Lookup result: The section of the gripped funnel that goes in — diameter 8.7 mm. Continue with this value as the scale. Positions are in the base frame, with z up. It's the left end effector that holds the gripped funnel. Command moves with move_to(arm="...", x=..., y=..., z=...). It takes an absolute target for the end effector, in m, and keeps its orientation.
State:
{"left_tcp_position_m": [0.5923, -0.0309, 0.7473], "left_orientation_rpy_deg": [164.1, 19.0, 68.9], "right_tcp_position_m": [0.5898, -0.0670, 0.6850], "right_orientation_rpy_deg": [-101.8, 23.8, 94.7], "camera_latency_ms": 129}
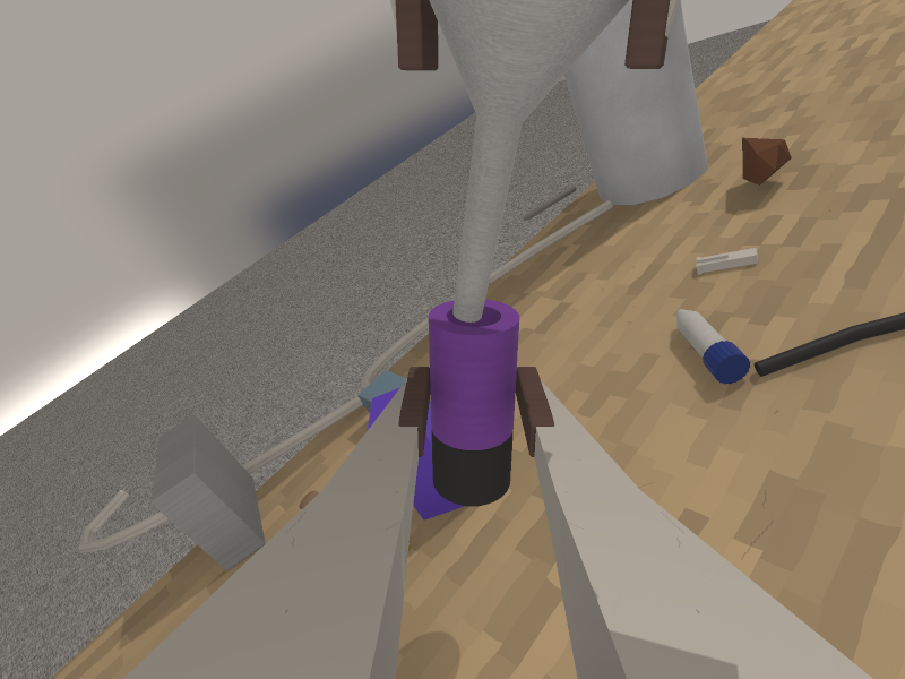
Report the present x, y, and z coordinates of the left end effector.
[0.5923, -0.0309, 0.7473]
